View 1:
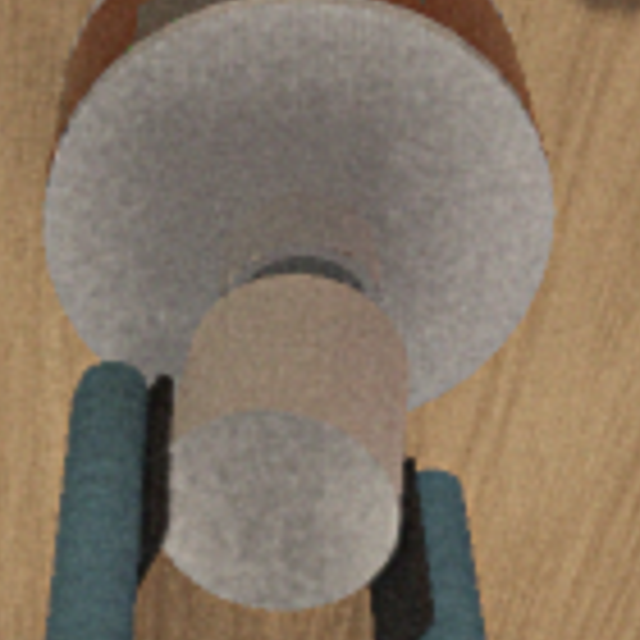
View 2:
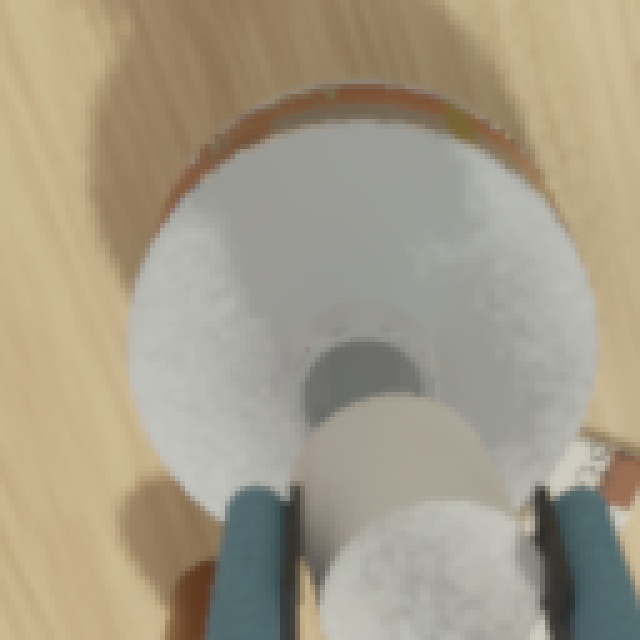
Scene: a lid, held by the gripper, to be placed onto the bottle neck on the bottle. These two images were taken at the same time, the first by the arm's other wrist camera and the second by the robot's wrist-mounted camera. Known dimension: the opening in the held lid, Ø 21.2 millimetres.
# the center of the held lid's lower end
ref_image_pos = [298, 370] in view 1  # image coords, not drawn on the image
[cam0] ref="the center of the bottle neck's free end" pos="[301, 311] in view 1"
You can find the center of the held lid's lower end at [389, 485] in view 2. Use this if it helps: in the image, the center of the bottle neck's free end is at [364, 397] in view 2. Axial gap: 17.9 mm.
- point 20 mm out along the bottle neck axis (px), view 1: [307, 417]
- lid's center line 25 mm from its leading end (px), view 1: [275, 504]
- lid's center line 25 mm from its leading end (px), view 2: [431, 592]
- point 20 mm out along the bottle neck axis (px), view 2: [365, 461]
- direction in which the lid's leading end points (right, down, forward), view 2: [-0.17, -0.43, 0.88]
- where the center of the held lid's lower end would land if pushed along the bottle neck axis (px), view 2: [386, 426]
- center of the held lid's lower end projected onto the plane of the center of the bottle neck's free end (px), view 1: [293, 277]
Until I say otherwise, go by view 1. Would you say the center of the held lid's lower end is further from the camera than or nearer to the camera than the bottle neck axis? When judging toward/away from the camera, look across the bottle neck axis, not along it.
nearer
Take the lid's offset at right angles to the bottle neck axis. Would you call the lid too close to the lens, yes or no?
Yes
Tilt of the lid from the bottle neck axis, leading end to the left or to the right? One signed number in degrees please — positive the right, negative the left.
7
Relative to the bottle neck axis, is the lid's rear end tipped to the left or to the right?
left
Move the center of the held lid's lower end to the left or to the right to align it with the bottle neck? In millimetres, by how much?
right, 0.7 mm
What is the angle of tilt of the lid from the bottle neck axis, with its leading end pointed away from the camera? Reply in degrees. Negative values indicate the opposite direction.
7
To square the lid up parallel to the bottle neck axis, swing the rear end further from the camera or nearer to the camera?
further
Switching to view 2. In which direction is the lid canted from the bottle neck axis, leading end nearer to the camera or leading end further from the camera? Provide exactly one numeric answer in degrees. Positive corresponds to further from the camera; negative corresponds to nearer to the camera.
-3
